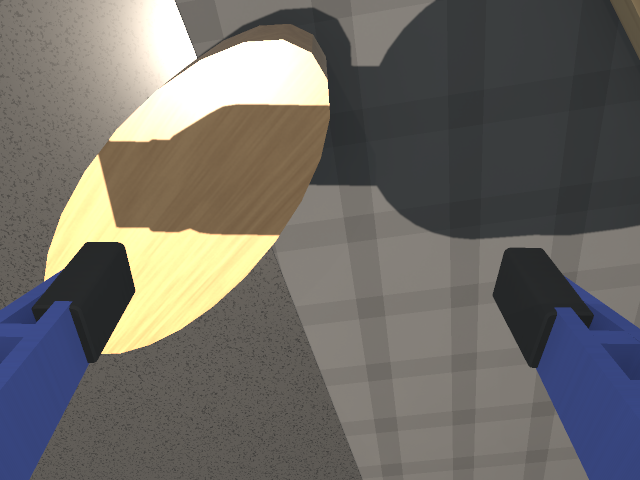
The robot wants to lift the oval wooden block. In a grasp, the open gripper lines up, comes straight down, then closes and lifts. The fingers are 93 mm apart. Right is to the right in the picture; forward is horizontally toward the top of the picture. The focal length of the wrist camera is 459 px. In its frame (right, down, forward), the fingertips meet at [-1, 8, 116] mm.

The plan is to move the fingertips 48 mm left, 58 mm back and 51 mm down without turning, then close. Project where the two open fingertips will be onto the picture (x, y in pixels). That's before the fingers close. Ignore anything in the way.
[89, 313] and [313, 316]

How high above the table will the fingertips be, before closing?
11 mm

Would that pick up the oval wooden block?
No.
